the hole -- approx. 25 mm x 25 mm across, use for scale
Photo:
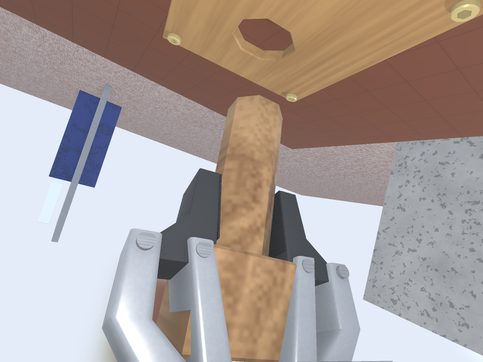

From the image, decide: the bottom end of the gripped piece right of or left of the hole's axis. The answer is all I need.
right

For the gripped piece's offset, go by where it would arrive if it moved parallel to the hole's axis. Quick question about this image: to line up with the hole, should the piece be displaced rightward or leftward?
It should be displaced leftward.

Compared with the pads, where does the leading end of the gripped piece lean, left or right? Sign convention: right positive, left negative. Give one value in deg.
+3

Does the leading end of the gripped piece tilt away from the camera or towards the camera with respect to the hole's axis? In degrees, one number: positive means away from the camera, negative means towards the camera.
+17

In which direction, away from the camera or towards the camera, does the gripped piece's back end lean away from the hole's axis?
towards

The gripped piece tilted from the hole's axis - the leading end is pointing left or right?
left

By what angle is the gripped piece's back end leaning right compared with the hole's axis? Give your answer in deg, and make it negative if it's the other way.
+5

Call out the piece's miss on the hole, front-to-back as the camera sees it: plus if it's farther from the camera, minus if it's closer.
+5.0 mm

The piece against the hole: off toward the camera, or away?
away

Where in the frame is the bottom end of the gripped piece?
(255, 113)

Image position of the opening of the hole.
(263, 41)

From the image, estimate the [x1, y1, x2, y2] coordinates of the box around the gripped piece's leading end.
[229, 95, 282, 129]

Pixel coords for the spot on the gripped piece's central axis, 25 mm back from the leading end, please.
(247, 164)

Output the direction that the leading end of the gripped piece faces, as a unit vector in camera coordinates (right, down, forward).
[0.15, -0.91, 0.39]

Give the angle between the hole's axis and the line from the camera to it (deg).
56

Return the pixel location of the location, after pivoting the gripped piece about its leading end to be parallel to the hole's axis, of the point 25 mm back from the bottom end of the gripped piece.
(240, 168)

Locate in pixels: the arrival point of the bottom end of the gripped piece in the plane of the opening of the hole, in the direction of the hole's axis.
(272, 52)
